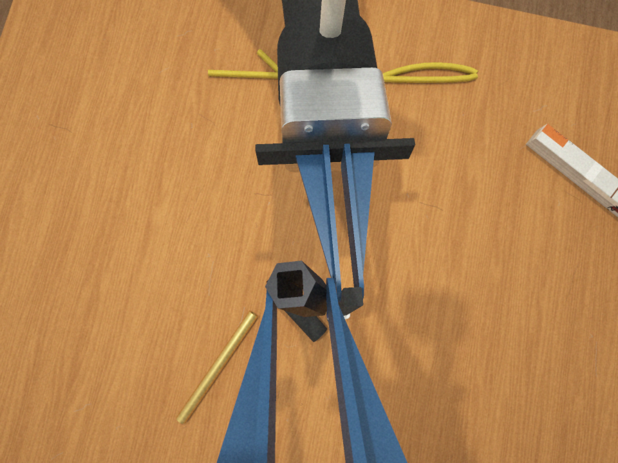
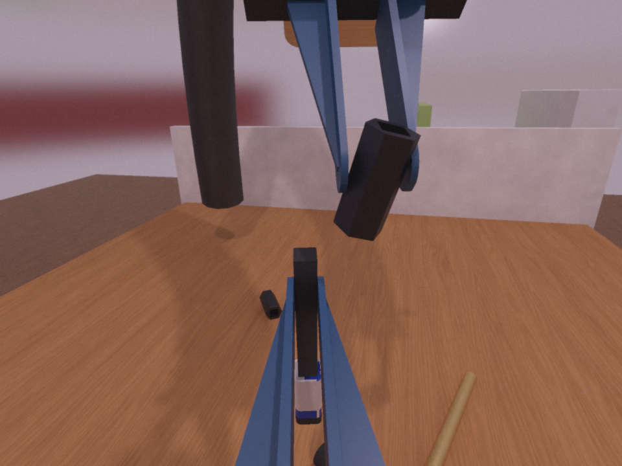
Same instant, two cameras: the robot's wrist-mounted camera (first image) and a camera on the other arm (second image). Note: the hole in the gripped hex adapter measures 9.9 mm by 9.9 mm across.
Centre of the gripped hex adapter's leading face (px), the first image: (313, 298)
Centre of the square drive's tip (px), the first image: (353, 296)
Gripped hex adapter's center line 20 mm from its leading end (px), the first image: (302, 291)
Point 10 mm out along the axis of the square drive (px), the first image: (355, 294)
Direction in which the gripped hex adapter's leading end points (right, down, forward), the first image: [0.23, 0.30, 0.92]
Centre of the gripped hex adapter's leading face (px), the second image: (357, 227)
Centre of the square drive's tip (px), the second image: (305, 254)
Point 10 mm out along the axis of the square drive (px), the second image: (304, 232)
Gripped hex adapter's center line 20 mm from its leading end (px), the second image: (374, 180)
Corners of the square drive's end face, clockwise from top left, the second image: (293, 247), (316, 247), (317, 260), (293, 261)
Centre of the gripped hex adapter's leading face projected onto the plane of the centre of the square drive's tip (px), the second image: (355, 251)
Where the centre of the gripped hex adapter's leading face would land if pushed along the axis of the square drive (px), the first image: (312, 300)
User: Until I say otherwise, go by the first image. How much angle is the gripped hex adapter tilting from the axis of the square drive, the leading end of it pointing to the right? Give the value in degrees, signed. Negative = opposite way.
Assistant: 14
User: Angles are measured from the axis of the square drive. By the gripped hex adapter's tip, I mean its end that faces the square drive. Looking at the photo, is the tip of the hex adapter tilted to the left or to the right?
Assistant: To the right.
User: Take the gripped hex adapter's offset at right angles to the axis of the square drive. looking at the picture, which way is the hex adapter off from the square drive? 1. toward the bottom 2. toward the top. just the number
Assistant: 1
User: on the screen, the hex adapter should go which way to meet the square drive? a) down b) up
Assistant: b
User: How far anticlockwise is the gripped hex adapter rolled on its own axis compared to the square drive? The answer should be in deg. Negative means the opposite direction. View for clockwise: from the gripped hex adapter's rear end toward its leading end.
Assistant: 0
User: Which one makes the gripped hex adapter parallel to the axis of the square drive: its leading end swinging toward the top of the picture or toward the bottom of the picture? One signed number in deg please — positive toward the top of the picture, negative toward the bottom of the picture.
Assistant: 1
